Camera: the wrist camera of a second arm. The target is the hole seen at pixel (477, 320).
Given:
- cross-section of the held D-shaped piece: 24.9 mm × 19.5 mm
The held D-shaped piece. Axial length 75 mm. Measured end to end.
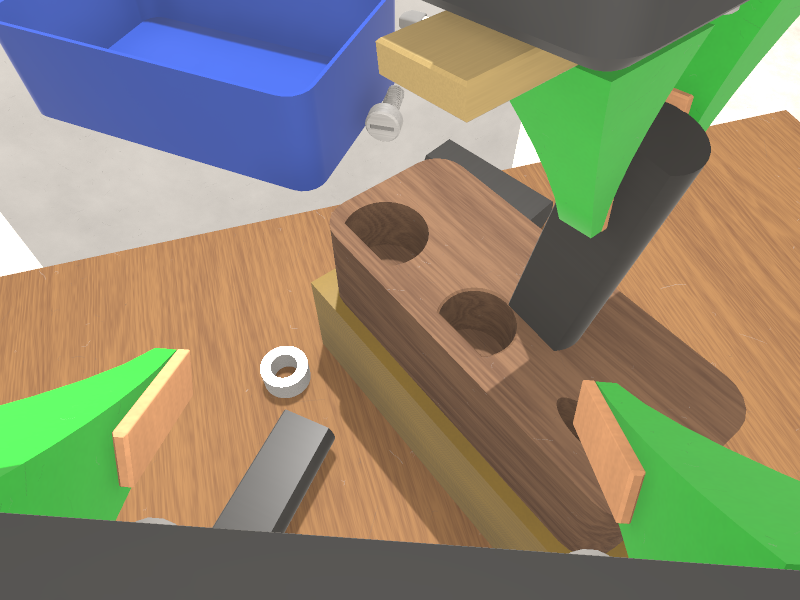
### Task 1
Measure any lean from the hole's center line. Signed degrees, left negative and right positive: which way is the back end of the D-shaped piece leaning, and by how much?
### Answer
+6°

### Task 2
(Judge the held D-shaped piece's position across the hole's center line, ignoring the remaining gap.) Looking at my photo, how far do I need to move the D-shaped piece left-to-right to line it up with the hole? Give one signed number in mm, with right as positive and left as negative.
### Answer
-20.3 mm

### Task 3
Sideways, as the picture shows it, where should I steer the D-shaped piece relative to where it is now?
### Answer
Further left

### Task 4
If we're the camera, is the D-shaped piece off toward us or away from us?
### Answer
away from us

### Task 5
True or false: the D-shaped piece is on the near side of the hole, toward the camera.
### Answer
False

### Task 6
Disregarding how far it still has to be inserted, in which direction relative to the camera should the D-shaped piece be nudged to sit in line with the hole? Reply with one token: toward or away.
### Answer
toward
